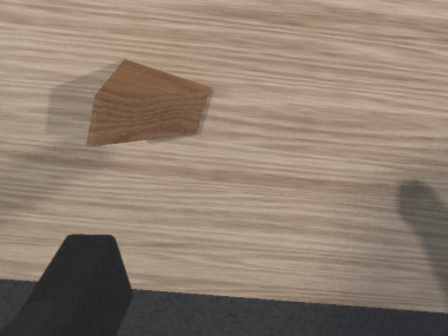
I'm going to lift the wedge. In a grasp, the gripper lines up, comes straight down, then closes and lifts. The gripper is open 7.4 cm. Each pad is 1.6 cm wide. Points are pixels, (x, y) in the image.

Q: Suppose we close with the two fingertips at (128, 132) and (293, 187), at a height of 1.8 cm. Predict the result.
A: A finger hits the wedge on the way in.
